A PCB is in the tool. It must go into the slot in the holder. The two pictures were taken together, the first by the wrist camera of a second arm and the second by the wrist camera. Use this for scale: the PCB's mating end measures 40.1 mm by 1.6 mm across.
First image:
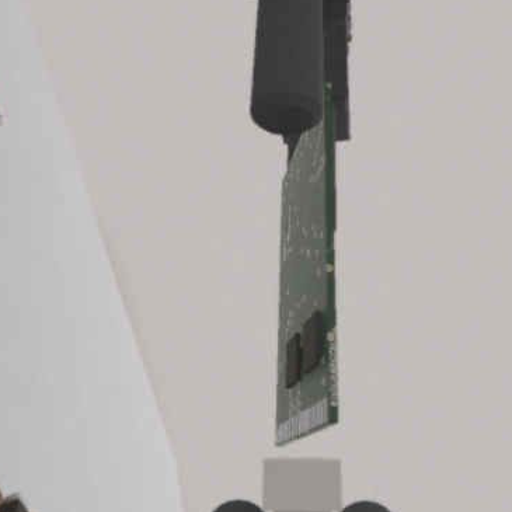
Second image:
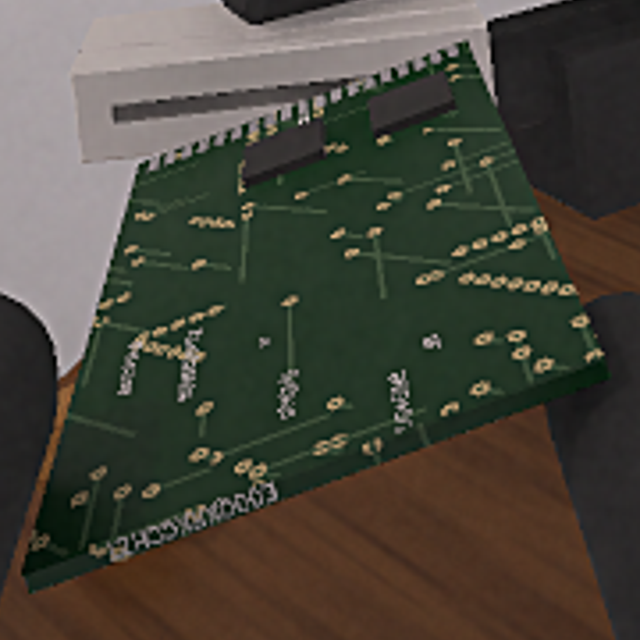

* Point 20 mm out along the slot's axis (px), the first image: [301, 359]

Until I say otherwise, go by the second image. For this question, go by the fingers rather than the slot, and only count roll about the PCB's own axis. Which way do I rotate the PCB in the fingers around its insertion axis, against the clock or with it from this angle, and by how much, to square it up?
With the clock, 21°

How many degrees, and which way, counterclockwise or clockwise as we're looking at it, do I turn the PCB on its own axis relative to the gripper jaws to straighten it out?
21 degrees clockwise
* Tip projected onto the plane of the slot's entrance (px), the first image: [301, 465]

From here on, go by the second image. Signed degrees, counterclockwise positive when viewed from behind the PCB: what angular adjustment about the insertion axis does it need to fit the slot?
-14

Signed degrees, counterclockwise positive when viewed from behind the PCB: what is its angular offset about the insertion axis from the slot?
+14
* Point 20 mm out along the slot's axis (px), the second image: [284, 161]
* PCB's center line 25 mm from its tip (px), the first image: [302, 309]
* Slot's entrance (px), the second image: [283, 94]
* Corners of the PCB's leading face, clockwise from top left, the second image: [140, 162], [465, 39], [470, 52], [145, 175]
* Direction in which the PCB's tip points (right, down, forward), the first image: [-0.02, 0.90, -0.43]

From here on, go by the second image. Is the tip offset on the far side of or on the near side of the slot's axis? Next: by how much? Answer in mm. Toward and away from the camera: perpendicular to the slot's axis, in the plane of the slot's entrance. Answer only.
Near side, 0.1 mm

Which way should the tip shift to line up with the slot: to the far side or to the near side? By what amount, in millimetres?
Far side, 0.1 mm
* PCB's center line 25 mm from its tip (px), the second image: [307, 198]

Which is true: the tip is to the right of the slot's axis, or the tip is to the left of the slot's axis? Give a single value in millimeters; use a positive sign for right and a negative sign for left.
2.4
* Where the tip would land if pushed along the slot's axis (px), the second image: [304, 93]
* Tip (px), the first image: [301, 437]
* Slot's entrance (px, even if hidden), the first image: [301, 466]
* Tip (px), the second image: [305, 107]
